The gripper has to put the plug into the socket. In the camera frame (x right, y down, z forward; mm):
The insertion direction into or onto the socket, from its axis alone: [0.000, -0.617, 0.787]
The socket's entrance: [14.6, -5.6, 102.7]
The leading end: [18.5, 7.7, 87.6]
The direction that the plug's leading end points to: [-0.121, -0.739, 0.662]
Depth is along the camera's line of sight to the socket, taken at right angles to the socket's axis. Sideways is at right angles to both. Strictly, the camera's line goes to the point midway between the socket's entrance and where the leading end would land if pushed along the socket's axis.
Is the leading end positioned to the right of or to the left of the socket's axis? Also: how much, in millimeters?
3.5 mm right
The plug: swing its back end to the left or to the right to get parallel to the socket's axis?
left
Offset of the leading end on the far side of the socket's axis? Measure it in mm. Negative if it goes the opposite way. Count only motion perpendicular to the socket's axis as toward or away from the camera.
2.2
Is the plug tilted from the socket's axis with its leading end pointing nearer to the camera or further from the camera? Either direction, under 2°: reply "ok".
nearer
